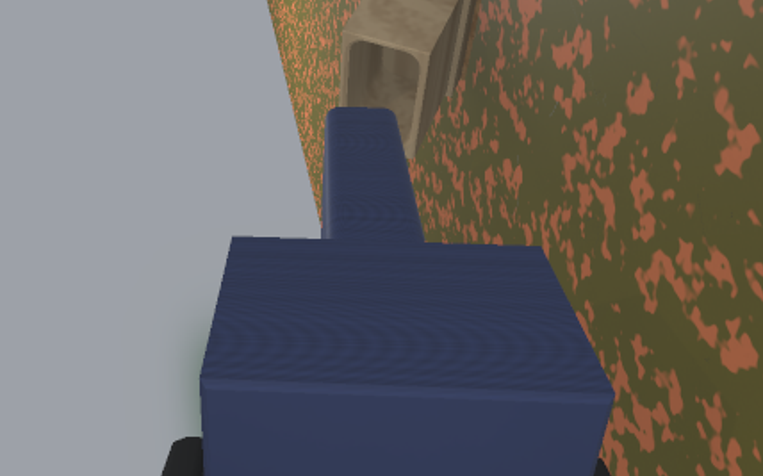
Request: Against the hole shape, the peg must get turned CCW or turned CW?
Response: CW
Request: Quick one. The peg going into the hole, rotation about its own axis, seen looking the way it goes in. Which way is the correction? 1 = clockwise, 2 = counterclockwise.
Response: 1
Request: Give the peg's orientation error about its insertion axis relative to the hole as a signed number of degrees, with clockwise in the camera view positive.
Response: -4°
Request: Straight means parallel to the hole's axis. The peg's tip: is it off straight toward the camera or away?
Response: Away, by 31°.
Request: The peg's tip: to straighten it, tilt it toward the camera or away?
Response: Toward, by 31°.
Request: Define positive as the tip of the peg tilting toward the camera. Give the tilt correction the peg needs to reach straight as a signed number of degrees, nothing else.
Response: 31
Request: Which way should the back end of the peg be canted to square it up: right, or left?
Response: It should be canted left.
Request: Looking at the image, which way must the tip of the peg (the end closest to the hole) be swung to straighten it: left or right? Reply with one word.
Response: right
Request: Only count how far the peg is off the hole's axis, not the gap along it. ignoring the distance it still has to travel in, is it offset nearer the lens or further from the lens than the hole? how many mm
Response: nearer the lens, 4 mm
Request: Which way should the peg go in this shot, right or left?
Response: It should go left.
